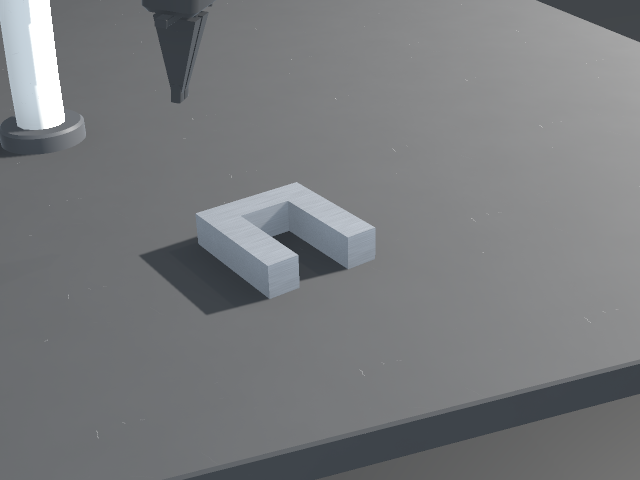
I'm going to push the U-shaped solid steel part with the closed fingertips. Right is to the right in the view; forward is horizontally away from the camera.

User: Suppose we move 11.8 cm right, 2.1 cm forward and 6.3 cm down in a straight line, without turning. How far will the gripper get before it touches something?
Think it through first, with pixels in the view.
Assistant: Path of the gripper's tip: [179, 99] to [326, 157]
Height above the table: 11.7 cm to 5.4 cm
Nothing is in the way.
Answer: All the way
